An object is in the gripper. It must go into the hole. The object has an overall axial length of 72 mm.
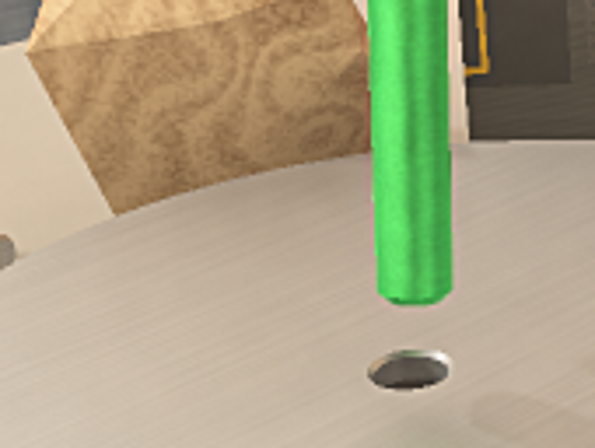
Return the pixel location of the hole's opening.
(410, 369)
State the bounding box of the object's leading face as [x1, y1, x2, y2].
[387, 292, 443, 306]
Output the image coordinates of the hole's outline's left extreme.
(372, 372)
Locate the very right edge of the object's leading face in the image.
(443, 298)
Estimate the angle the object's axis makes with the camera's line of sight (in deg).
75°
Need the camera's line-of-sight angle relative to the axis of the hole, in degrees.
63°
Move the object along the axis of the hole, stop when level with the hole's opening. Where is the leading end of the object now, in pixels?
(422, 374)
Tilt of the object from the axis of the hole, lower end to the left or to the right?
left
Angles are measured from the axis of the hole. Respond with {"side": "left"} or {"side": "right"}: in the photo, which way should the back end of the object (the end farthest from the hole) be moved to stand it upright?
{"side": "left"}
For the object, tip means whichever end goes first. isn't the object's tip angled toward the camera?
yes
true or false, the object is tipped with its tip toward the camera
true
